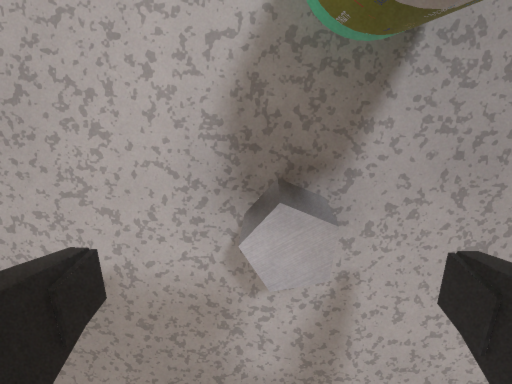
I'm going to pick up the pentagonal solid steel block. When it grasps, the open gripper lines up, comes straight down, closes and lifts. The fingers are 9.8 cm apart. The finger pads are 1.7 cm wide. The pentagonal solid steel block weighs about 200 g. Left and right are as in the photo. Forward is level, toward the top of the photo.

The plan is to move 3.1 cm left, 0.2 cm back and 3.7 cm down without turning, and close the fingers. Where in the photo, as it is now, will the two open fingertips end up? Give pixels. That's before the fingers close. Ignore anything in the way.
(74, 224) and (312, 226)

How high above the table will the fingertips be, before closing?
1.3 cm

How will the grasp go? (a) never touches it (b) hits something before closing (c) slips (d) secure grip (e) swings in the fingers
b

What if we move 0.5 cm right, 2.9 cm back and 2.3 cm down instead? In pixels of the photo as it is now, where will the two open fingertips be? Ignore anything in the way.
(156, 303) and (409, 307)

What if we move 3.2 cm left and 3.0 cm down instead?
(62, 228) and (314, 230)

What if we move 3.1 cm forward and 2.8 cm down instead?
(129, 151) and (415, 150)

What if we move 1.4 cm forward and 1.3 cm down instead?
(117, 211) and (428, 212)
